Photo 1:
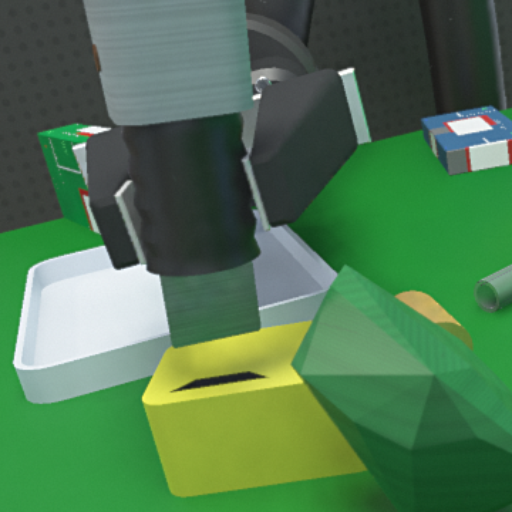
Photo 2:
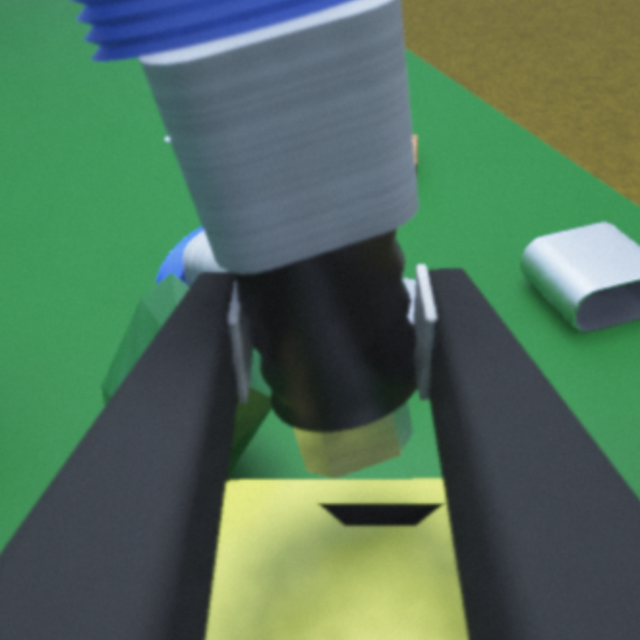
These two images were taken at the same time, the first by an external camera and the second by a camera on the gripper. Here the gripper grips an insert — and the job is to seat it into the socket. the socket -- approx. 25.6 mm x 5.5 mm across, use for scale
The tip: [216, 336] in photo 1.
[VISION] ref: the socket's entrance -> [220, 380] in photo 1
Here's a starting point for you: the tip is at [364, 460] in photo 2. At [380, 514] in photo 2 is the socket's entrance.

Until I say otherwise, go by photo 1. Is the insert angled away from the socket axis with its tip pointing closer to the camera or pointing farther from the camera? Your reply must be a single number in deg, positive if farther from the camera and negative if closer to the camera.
2

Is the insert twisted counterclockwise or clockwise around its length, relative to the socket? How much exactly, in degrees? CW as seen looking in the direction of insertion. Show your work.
Across its tip, its midline runs from [175, 345] to [255, 328]
Matched to the socket, that would run from [176, 339] to [256, 334]
So it's rolled about 21° counterclockwise
So: Counterclockwise, 21 degrees

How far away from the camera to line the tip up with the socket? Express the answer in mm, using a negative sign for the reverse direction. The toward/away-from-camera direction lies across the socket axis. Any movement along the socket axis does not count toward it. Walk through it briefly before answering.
Photo 1: tip at [216, 336], socket at [220, 380]
Photo 2: tip at [364, 460], socket at [380, 514]
Let g be the gap along the axis, d the offset away from photo 1's camera, and s the offset to the right in photo 1
s ≈ 1.7 mm
In photo 1 it looks 10.3 mm out along the axis: 0.92 g + 0.4 d = 10.3
In photo 2 it looks 9.9 mm out along the axis: 0.61 g - 0.78 d - 0.13 s = 9.9
Solving: g = 12.6 mm, d = -3.1 mm
So: 3.1

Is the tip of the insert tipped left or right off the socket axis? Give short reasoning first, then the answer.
Tip at [216, 336]
50 mm back along its center line: [183, 126]
If it were straight, that would be at [162, 128]
The difference has a component of 20.7 px right
At about 4.66 px/mm, that's 20.7 / 4.66 = 4.4 mm
Its rear end leans asin(4.4 / 50) = 5° that way, so its tip points left
So: Left

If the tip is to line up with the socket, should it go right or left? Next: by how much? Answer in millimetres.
Left, 1.7 mm
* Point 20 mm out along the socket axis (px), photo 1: [200, 306]
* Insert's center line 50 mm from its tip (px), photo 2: [309, 230]
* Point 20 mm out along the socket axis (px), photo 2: [374, 443]
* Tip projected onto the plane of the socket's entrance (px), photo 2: [368, 503]
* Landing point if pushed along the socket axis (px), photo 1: [228, 383]

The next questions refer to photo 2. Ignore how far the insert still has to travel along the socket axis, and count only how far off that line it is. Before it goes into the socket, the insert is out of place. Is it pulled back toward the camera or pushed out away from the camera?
Pushed out

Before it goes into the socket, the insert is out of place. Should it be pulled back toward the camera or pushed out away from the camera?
Pulled back
